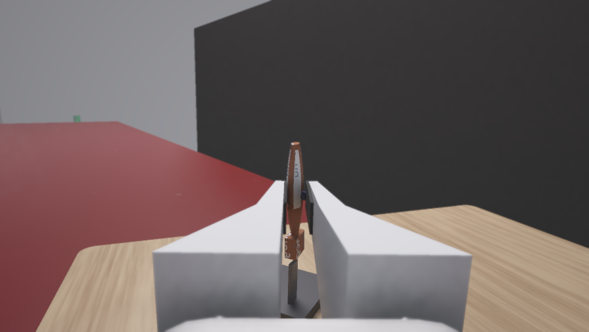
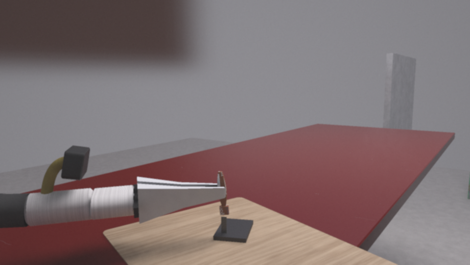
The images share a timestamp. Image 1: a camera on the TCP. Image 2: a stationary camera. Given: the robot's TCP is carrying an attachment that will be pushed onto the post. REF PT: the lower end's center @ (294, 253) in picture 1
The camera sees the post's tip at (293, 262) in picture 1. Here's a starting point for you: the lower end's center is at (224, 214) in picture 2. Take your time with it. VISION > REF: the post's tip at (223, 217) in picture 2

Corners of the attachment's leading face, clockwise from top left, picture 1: (293, 247), (304, 249), (296, 260), (284, 258)
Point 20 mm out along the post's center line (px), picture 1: (294, 228)
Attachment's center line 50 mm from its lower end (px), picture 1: (295, 169)
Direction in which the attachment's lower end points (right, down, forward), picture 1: [0.00, 0.96, 0.28]
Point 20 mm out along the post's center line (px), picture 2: (223, 203)
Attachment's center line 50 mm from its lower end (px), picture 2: (221, 181)
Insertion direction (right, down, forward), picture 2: [0.01, 0.99, 0.14]
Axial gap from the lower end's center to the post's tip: 4.4 mm
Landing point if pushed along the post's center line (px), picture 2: (224, 217)
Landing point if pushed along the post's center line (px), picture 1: (294, 260)
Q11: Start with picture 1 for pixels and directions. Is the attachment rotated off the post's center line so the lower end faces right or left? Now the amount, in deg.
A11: Right, 1°
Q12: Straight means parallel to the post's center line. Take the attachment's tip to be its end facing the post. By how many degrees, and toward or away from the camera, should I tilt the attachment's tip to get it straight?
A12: 5 degrees, toward the camera.
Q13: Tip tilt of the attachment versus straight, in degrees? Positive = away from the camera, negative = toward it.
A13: +5°
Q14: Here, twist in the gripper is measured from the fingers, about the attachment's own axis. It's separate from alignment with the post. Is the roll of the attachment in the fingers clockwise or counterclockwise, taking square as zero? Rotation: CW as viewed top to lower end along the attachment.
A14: Clockwise
